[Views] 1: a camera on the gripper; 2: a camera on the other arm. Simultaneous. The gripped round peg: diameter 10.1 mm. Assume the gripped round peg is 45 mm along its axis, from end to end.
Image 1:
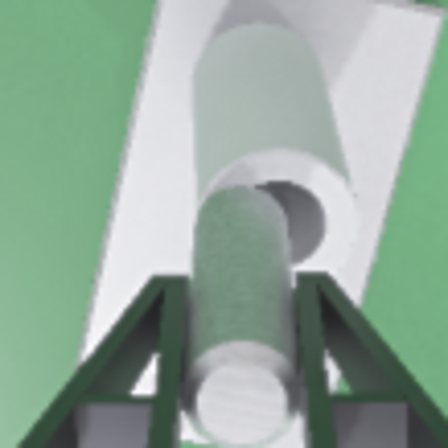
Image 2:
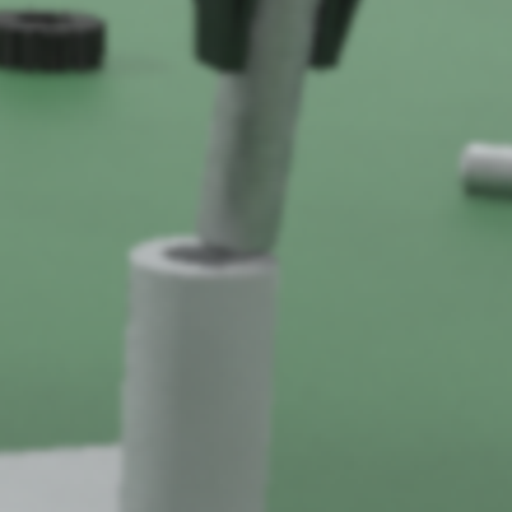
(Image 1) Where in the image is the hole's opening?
(278, 225)
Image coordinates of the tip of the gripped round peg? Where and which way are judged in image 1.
(240, 226)
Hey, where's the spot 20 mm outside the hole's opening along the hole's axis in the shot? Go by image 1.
(290, 312)
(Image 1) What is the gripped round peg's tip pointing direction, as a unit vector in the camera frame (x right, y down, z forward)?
[-0.02, -0.28, 0.96]
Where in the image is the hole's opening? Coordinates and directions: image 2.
(205, 255)
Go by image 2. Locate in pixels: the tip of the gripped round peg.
(234, 247)
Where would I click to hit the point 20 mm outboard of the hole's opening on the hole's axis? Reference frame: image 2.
(213, 89)
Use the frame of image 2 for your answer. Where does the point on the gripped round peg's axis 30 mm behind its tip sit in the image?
(273, 3)
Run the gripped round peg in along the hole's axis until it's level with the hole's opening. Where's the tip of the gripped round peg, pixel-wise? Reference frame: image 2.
(234, 252)
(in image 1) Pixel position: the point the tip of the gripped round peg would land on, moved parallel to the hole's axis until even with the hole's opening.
(240, 224)
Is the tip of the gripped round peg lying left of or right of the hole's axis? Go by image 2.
Right
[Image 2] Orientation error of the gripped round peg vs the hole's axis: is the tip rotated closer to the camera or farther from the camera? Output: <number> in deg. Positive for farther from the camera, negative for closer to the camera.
4
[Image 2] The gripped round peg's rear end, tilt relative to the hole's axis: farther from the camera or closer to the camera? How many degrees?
Closer, 4°
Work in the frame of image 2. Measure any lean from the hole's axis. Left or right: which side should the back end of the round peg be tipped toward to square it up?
Left
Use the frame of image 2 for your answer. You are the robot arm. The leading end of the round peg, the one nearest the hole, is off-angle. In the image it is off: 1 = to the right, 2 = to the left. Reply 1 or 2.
2
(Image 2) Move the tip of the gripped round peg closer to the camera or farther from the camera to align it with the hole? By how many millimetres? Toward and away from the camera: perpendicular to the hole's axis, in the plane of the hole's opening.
Closer, 2 mm
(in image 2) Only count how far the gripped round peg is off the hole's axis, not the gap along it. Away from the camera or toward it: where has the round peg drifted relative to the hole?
Away from it
